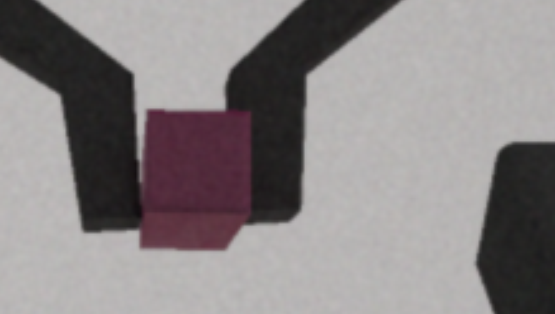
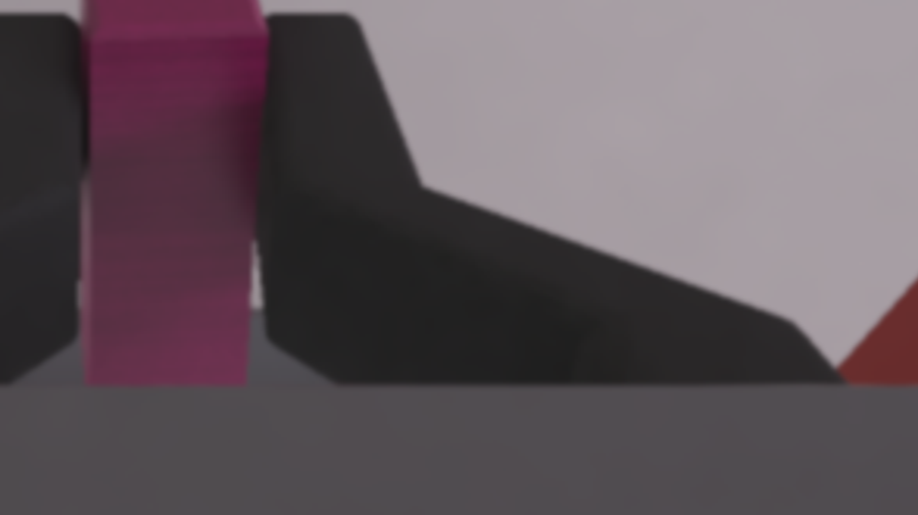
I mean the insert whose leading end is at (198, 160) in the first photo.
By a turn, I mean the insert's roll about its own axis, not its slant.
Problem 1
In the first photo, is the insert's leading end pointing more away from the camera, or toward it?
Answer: toward
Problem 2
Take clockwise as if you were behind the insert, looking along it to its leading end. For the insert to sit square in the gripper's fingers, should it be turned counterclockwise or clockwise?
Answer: clockwise
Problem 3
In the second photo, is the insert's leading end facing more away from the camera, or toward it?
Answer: away
